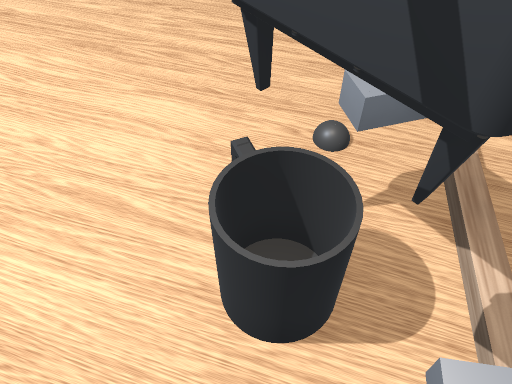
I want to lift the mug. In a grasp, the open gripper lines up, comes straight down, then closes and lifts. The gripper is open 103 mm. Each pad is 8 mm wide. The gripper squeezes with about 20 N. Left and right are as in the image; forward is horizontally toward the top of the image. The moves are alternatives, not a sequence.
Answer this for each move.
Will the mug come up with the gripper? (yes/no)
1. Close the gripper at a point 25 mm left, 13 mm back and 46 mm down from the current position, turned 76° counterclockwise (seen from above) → yes
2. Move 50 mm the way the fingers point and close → no
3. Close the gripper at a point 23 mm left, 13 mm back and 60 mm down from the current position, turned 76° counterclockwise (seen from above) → yes
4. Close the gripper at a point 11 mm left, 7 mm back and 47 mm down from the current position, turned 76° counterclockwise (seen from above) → no
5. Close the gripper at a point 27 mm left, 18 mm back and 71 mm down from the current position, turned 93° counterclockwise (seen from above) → yes
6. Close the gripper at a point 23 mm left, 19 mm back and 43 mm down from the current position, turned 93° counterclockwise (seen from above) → yes
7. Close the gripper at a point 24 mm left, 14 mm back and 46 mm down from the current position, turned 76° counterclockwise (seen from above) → yes
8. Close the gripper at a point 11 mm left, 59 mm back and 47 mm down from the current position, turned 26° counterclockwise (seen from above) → no
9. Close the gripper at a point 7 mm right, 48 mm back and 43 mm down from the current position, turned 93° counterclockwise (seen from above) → no
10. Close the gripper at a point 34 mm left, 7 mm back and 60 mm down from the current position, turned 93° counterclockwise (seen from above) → yes
